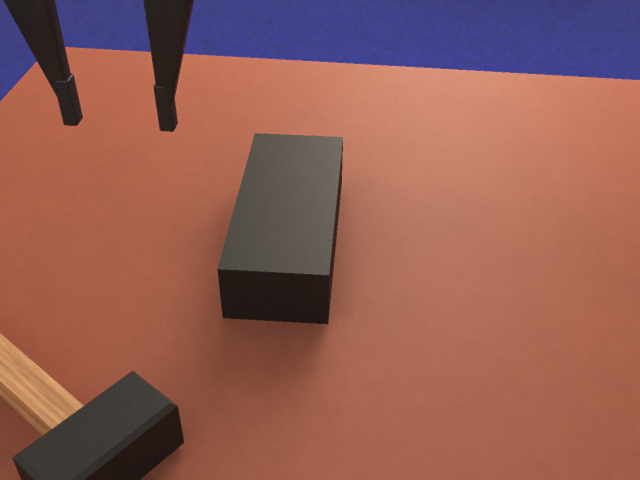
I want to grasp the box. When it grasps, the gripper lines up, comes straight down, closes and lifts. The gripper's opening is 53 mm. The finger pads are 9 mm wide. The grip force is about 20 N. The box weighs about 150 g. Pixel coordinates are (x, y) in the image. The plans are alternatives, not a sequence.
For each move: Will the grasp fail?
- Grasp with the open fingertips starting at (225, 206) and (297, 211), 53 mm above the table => Yes
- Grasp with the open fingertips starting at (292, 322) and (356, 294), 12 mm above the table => Yes
